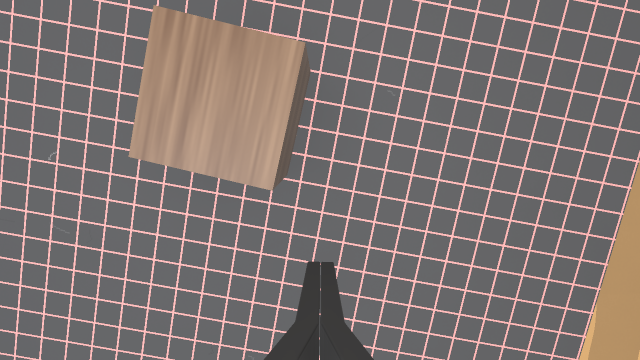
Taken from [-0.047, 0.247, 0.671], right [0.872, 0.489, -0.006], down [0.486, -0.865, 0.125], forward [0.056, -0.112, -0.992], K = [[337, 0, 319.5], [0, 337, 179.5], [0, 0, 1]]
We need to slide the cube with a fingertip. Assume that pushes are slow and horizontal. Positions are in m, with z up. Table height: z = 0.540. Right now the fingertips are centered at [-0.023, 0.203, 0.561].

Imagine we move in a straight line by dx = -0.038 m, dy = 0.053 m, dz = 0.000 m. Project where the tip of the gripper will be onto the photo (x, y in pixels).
[297, 91]

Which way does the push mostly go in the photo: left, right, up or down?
up

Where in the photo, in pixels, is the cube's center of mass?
[234, 107]

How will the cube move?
It slides, and turns counterclockwise by about 10° (seen from above).

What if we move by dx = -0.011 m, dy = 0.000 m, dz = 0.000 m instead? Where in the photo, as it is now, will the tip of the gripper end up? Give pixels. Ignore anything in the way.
[292, 269]

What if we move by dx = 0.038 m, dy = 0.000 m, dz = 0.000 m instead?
[414, 335]

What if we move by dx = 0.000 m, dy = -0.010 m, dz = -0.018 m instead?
[308, 285]
